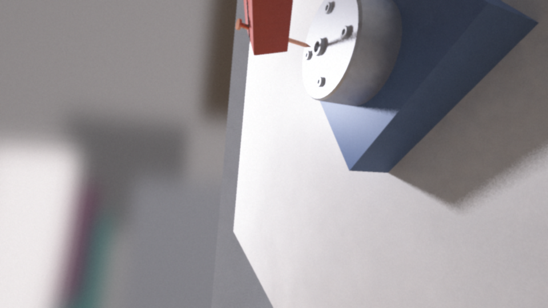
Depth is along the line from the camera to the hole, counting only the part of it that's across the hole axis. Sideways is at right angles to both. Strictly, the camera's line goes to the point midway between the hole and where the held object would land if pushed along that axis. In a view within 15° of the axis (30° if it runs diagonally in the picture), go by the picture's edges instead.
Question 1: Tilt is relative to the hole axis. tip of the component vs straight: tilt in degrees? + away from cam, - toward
+9°

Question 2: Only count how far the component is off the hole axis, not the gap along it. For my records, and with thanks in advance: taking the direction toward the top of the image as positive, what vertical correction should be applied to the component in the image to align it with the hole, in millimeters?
+0.6 mm

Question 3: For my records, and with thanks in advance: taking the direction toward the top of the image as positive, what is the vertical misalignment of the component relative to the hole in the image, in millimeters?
-0.6 mm

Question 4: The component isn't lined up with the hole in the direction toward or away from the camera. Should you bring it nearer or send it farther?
Nearer

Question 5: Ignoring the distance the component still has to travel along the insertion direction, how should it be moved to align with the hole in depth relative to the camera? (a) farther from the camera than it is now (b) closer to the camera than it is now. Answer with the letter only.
b

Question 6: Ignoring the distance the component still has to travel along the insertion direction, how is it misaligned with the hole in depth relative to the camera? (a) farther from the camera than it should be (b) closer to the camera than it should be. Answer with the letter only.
a

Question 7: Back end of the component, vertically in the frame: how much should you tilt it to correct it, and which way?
3°, down

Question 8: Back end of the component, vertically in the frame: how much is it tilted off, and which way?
3°, up

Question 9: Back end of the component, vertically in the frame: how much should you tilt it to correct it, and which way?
3°, down
